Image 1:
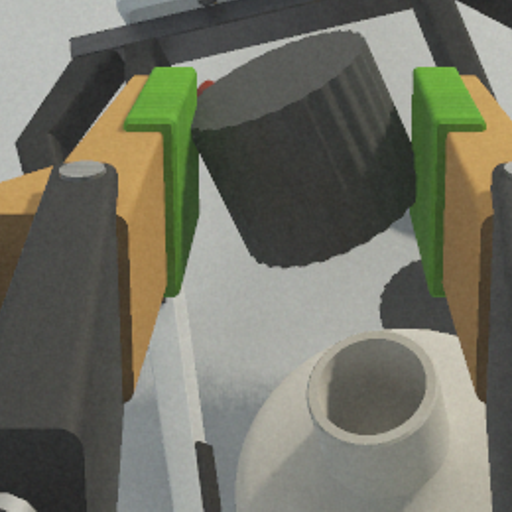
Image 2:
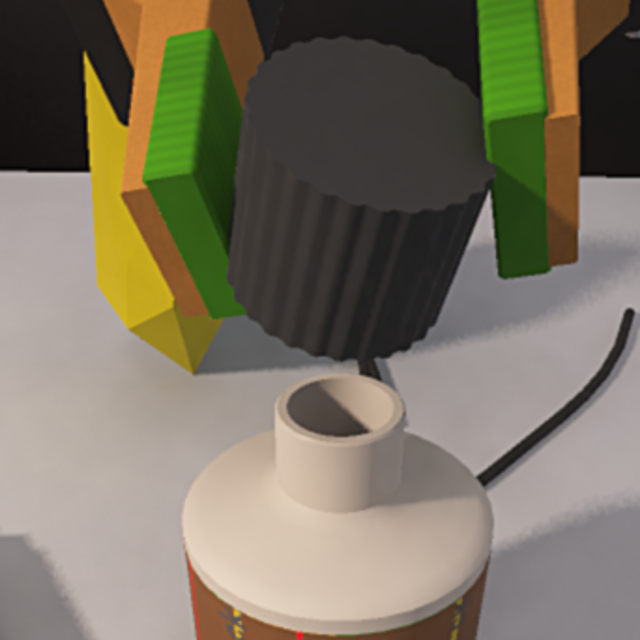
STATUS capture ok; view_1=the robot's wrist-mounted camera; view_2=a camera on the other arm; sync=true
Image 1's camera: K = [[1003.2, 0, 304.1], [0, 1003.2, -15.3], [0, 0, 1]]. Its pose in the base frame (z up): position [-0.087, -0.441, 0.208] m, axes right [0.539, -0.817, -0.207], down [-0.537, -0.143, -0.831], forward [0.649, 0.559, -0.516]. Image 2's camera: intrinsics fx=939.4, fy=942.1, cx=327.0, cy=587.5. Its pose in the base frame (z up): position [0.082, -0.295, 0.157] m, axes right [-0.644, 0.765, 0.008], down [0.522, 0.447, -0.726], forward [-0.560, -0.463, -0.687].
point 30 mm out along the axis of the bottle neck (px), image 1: (333, 246)
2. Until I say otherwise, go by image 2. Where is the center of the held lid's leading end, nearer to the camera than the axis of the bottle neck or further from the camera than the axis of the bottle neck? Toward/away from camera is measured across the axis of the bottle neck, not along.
nearer
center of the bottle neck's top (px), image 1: (371, 384)
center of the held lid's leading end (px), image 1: (335, 208)
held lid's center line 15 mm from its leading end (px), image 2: (361, 176)
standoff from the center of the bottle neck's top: 26.2 mm
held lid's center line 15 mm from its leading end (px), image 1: (294, 120)
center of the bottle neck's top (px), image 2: (340, 406)
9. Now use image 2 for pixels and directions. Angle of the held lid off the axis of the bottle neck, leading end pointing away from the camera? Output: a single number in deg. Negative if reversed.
18
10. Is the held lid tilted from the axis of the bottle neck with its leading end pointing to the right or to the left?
left
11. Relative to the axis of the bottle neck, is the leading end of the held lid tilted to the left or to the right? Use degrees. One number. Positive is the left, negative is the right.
11
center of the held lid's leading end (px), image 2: (335, 276)
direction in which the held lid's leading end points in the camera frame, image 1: [0.40, 0.89, 0.22]
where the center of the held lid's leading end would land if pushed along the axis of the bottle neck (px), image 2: (333, 447)
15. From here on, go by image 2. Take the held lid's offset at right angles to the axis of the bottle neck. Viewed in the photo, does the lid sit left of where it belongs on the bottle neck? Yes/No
Yes
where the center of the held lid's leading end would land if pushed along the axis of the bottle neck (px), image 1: (366, 325)
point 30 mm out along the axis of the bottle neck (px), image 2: (344, 212)
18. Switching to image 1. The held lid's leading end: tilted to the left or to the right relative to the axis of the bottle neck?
right
